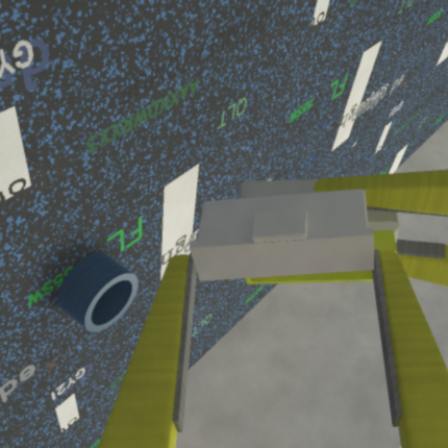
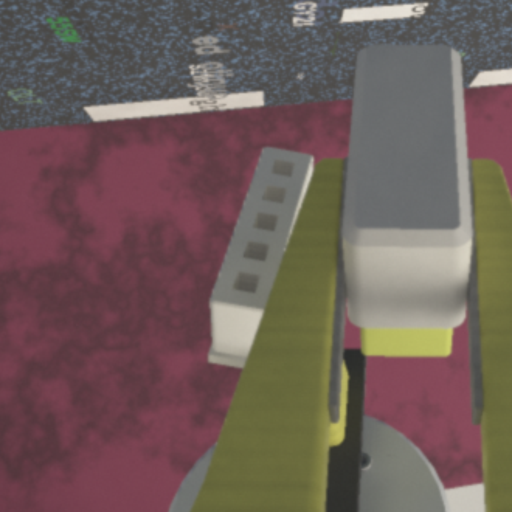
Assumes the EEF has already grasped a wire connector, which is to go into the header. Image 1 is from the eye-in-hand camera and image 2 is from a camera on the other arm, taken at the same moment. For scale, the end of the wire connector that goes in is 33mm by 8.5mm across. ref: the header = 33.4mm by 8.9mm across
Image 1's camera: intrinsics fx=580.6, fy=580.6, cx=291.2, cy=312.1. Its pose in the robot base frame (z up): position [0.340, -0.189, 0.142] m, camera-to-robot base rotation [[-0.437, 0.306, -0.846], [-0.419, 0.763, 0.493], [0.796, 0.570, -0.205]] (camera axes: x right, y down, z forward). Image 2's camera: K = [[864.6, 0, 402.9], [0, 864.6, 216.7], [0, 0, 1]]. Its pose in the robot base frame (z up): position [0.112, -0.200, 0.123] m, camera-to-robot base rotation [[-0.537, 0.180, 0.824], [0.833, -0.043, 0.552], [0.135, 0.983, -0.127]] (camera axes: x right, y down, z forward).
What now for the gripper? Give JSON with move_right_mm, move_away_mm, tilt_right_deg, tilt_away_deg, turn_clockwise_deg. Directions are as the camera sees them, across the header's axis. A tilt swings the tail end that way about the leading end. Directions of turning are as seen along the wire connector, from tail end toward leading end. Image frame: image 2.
{"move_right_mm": 20.5, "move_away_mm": -10.5, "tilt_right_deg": 7, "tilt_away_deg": -4, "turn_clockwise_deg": 6}
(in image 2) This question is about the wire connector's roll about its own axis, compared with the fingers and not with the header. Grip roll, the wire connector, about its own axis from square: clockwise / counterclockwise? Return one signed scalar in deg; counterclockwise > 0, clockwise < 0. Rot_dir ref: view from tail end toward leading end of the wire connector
6
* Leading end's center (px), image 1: [285, 210]
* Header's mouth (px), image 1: [319, 269]
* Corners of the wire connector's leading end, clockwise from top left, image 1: [202, 200], [364, 187], [365, 220], [211, 232]
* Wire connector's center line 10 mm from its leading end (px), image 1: [283, 243]
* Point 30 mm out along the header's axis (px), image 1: [326, 382]
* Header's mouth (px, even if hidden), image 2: [407, 255]
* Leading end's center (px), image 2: [266, 221]
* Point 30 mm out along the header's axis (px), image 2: [405, 375]
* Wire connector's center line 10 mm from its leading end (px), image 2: [265, 262]
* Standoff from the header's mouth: 1.2 mm
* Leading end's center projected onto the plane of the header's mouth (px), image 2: [265, 216]
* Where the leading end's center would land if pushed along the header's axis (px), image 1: [285, 206]
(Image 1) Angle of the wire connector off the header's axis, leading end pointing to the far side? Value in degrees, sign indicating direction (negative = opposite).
8
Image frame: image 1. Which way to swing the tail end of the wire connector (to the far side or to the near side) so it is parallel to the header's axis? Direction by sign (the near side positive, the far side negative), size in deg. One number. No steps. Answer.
-8
